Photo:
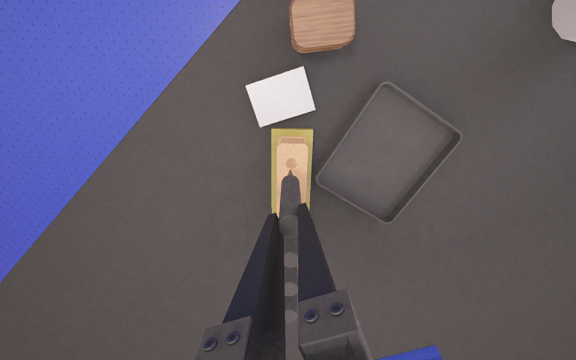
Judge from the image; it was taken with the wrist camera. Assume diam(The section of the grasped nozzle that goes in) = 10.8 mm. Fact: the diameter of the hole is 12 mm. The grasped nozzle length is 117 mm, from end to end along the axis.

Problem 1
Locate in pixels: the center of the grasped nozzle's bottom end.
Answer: [290, 170]
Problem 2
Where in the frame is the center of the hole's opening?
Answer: [291, 163]
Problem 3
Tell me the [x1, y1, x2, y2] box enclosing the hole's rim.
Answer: [285, 158, 297, 168]
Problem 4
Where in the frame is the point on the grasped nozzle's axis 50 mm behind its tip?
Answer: [290, 188]
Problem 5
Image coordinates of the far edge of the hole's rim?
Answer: [291, 168]
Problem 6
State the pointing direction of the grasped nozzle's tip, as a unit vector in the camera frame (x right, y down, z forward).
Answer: [0.00, -0.35, 0.94]
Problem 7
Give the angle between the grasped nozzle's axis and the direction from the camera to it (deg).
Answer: 18 degrees
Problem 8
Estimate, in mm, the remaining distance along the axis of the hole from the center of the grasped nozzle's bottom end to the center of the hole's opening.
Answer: Hard to tell from this far: roughly 0 to 23 mm. A closer look would settle it.
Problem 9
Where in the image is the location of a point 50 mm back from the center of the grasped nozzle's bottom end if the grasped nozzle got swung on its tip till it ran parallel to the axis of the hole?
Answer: [290, 188]
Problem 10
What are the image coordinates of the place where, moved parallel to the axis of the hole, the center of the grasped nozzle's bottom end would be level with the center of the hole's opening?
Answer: [290, 167]
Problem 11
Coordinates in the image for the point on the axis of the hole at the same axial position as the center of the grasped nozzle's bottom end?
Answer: [291, 166]
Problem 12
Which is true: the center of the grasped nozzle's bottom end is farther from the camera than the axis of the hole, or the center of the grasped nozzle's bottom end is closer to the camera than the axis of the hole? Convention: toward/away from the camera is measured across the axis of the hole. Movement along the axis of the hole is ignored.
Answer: farther
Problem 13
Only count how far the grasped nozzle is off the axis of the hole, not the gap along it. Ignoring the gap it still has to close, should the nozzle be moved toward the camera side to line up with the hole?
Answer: Yes
